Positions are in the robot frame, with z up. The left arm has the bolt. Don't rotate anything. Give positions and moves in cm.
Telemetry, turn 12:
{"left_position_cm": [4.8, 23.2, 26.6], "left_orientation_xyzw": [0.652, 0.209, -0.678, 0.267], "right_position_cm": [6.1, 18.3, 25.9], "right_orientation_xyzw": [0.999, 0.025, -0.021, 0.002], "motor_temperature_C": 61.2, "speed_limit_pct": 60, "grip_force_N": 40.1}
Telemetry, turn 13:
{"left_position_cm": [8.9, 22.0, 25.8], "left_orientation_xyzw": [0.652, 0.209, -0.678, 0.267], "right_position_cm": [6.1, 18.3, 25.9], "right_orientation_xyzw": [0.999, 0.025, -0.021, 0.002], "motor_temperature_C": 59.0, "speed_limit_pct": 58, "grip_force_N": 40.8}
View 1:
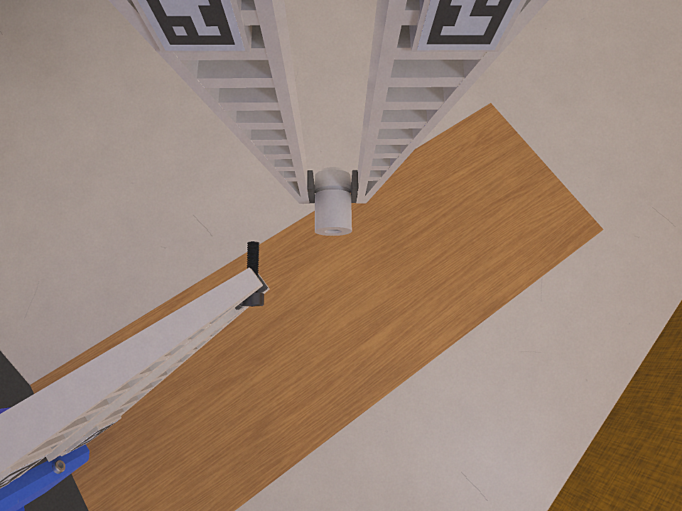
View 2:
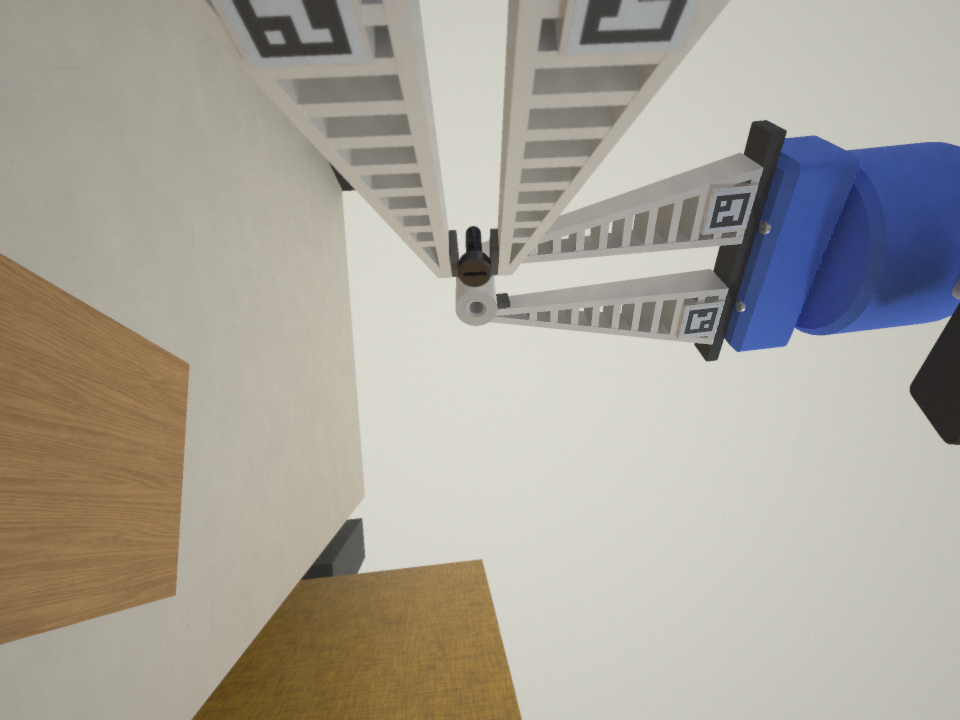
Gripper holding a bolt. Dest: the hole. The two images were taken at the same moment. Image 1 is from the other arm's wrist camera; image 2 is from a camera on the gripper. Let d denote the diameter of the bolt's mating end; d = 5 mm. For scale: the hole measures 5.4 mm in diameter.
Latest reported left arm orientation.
[0.652, 0.209, -0.678, 0.267]
